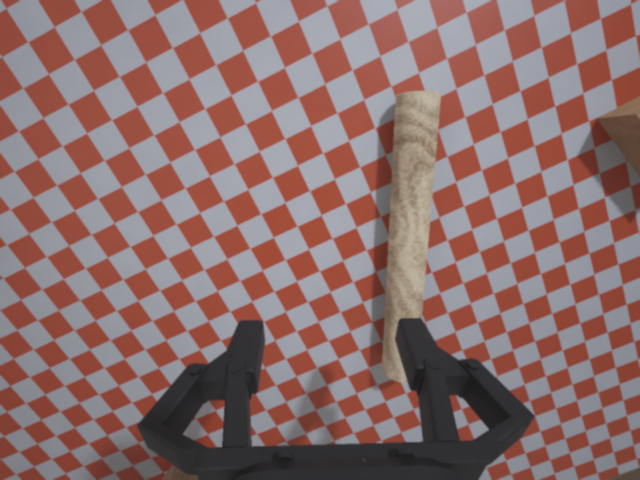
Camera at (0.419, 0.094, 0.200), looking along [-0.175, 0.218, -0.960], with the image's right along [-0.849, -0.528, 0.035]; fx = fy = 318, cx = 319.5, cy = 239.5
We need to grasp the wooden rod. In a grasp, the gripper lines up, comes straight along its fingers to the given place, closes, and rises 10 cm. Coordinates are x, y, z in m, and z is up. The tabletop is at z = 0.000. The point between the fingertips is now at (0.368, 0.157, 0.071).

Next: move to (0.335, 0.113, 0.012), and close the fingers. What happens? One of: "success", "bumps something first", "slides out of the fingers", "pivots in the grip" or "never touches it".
success

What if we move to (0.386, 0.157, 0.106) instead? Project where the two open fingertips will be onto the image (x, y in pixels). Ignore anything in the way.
(205, 364) and (382, 361)

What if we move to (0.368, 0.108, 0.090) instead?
(323, 258) and (486, 257)
